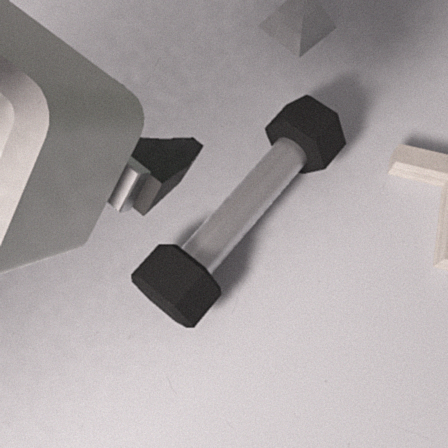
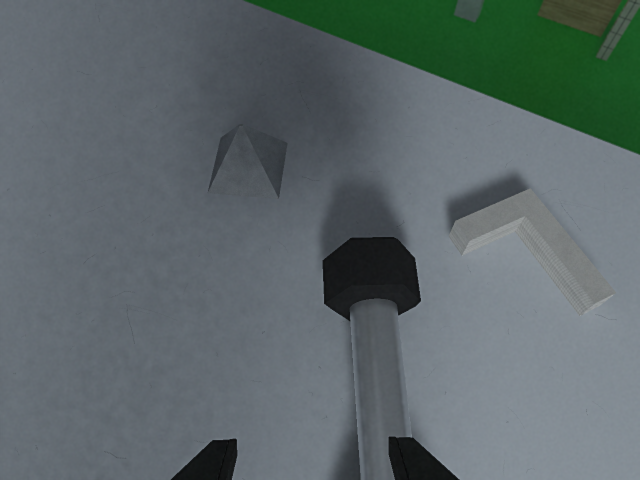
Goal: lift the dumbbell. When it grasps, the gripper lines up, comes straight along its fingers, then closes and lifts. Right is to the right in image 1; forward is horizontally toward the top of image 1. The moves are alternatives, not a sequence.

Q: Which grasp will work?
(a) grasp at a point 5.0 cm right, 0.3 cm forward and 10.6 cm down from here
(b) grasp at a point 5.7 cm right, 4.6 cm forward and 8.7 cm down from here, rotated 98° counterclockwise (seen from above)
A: (a)

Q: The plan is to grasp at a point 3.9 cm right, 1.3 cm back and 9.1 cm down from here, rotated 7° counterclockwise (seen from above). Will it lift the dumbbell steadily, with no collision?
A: No

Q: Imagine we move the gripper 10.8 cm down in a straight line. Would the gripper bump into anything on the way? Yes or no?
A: Yes

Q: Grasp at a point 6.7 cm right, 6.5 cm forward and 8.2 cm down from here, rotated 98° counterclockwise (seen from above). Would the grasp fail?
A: Yes

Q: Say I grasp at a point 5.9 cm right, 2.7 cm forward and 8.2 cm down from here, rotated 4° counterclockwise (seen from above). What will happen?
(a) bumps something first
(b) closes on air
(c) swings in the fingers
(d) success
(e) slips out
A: b

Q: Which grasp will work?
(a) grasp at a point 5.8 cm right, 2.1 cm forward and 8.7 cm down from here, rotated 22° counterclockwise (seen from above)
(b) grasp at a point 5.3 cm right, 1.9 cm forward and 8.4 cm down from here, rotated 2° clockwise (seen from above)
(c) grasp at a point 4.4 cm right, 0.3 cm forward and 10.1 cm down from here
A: (c)

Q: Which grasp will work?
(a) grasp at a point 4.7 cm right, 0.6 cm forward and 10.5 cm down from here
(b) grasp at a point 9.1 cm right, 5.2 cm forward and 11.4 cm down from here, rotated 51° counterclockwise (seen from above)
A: (a)

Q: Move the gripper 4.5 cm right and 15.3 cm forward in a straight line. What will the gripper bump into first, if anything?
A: Nothing
